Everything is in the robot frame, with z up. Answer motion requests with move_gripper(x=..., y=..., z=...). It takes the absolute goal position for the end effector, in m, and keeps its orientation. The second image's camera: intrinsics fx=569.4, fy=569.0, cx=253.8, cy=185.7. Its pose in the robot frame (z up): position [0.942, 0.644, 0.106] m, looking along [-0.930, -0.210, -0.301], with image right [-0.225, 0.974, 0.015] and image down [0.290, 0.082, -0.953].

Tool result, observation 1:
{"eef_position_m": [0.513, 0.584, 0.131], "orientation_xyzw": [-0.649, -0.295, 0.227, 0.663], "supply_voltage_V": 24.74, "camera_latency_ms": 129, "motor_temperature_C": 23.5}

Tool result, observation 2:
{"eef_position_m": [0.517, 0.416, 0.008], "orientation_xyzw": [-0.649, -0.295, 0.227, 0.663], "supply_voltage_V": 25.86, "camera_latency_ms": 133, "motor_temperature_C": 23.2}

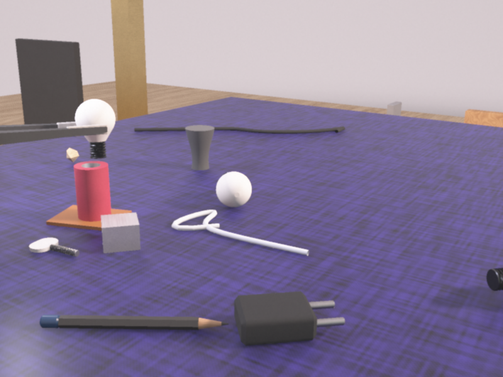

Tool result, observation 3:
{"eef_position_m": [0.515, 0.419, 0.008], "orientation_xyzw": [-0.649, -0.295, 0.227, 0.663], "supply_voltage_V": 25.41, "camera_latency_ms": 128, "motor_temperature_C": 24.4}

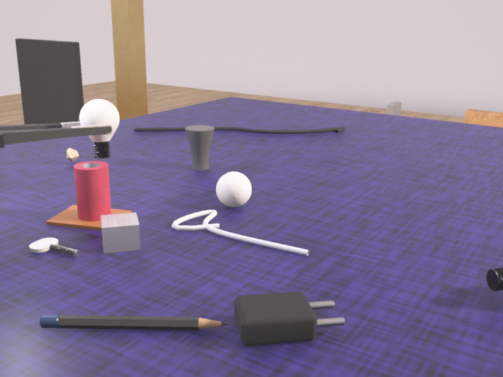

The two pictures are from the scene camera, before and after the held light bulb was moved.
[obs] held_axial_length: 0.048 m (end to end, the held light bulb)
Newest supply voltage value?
25.41 V
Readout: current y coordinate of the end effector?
0.419
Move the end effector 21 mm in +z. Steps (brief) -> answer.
Now at [0.515, 0.419, 0.008]
Move by [0.000, 0.000, 0.021]
x: 0.515 + 0.000 = 0.515
y: 0.419 + 0.000 = 0.419
z: 0.008 + 0.021 = 0.029
Final answer: move_gripper(x=0.515, y=0.419, z=0.029)
